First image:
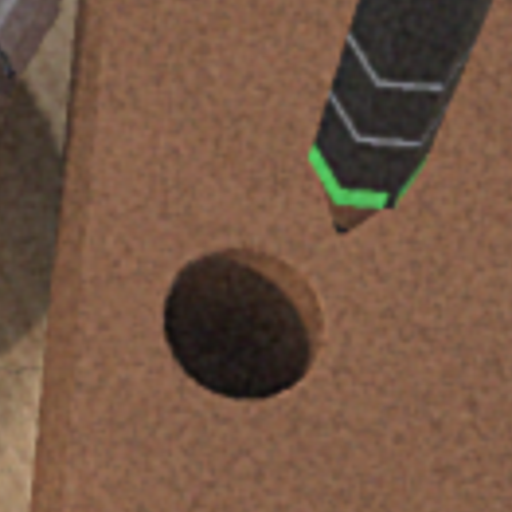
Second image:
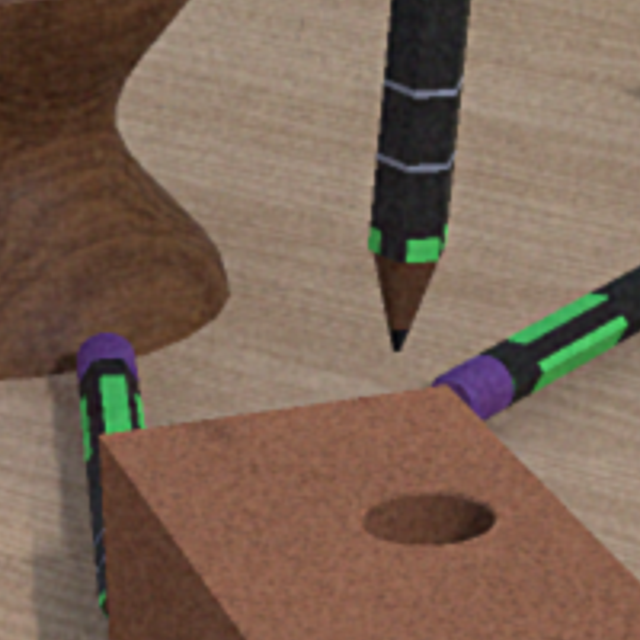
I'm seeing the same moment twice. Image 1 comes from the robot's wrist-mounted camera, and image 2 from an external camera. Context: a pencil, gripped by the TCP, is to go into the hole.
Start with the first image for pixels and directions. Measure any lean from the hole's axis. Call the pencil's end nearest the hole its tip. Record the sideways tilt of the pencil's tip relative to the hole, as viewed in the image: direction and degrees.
Right, 4°

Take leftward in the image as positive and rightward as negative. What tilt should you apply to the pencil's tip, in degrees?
4°

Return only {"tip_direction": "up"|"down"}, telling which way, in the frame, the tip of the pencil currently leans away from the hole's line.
{"tip_direction": "down"}

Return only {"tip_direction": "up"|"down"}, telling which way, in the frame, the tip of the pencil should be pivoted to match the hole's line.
{"tip_direction": "up"}

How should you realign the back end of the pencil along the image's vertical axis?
Tilt it down

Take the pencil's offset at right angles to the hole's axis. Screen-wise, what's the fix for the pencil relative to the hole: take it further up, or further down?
Take it further down on the screen.

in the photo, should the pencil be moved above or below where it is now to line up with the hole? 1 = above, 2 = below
2

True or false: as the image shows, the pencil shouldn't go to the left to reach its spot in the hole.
False
